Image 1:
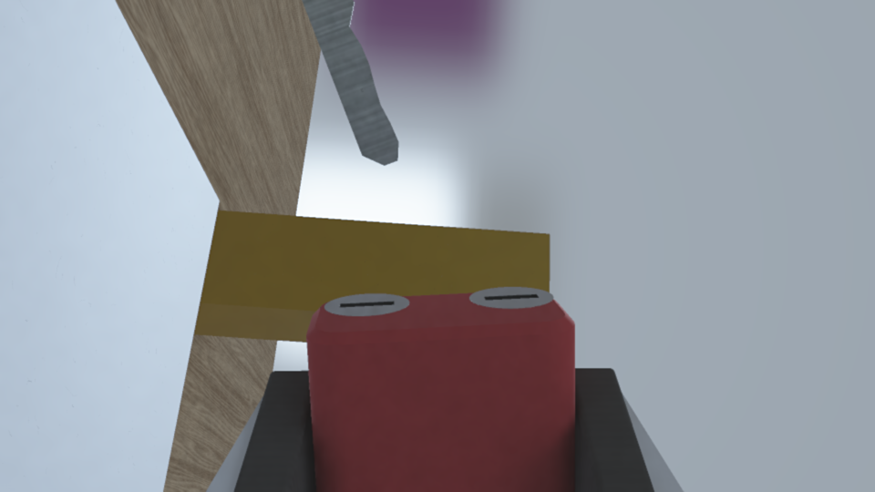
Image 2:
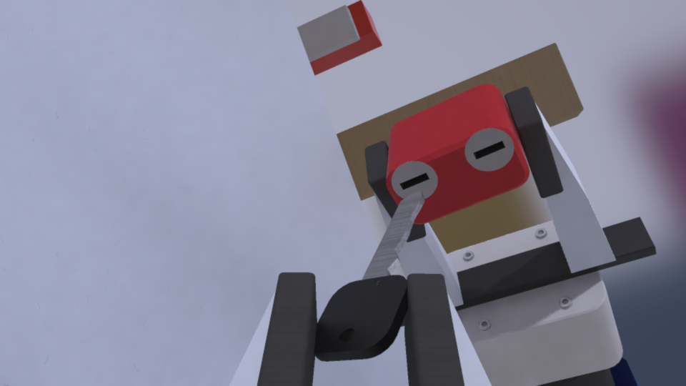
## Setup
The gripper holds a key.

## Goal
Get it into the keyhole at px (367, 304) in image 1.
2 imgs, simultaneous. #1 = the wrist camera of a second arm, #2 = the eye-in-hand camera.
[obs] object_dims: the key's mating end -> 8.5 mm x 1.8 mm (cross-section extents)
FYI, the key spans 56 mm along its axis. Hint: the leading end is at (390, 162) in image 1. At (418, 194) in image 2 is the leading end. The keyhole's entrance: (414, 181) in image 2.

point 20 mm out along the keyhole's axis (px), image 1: (361, 187)
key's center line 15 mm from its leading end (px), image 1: (359, 81)
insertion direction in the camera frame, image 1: [0.03, 0.98, 0.19]
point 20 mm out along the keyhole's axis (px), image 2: (414, 216)
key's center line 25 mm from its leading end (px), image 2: (389, 256)
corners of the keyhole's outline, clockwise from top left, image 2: (399, 183), (426, 172), (429, 178), (403, 190)
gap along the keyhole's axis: 23.3 mm
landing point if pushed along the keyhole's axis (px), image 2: (418, 154)
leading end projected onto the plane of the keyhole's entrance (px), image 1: (396, 291)
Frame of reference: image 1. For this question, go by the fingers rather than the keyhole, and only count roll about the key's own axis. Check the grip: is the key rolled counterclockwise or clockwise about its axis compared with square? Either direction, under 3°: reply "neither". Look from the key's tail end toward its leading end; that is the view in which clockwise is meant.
counterclockwise
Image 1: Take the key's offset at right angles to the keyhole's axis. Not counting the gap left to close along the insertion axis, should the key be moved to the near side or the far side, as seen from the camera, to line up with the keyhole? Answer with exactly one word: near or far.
near
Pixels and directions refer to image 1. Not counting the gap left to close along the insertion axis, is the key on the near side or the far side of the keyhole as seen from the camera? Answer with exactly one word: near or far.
far
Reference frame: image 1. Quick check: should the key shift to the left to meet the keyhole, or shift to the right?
It should shift to the left.
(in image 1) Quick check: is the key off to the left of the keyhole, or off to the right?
It's off to the right.
